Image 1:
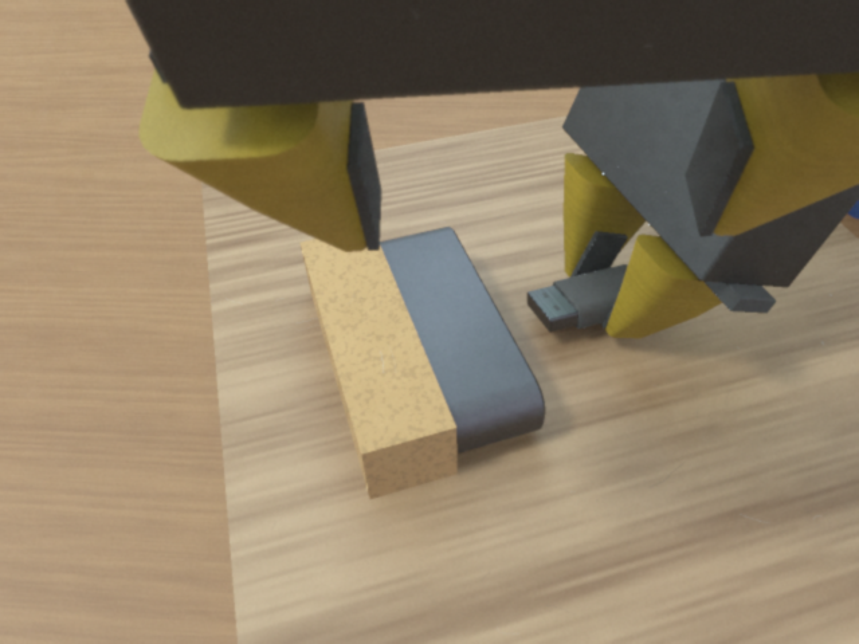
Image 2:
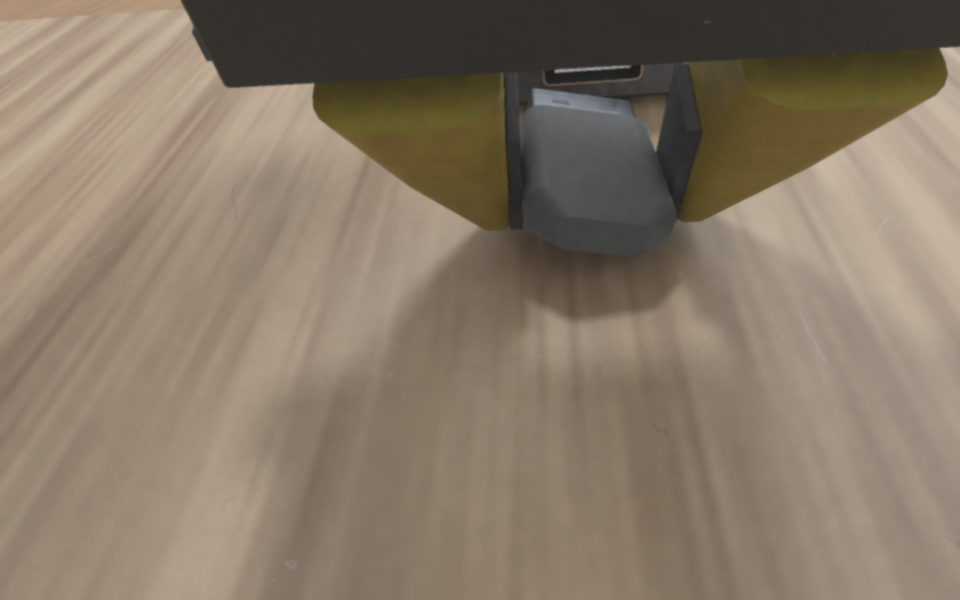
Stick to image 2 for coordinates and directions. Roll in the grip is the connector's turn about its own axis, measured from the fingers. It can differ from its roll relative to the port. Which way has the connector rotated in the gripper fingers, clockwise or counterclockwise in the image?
Clockwise
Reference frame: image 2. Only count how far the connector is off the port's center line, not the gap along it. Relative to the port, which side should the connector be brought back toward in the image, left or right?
Right
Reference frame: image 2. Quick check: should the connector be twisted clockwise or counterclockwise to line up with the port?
counterclockwise
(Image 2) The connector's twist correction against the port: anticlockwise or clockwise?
The twist correction is anticlockwise.
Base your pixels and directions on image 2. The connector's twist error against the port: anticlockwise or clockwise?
The twist error is clockwise.
